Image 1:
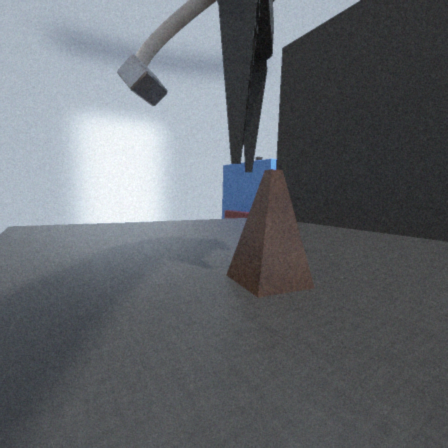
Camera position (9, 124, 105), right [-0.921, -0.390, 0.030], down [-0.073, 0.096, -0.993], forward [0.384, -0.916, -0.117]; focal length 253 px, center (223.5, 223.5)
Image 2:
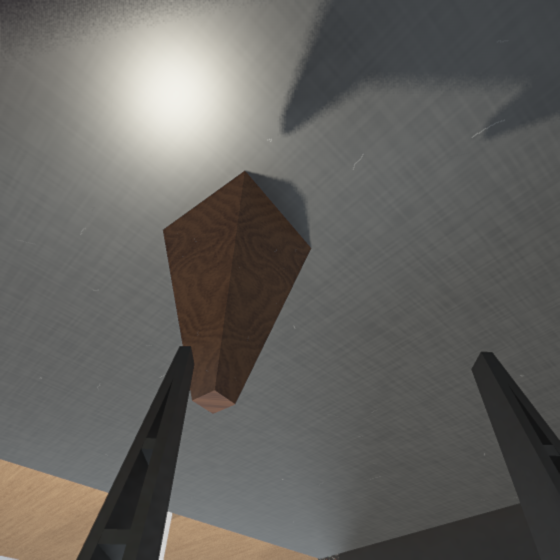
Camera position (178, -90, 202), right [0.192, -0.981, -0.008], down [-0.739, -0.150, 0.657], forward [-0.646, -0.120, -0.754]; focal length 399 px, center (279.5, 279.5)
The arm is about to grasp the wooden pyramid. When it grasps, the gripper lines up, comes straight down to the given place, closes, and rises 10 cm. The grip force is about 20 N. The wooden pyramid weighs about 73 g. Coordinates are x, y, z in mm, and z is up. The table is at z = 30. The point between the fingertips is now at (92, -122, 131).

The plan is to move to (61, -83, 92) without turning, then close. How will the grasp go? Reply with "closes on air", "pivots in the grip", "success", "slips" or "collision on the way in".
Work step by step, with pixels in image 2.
Open fingertips: (108, 311) and (309, 315)
Their height above the table: 62 mm
Way in: clear.
The fingers overlap it by 35 mm from their tips.
They meet a corner or a slope.
That's too steep for friction to hold.
Answer: slips
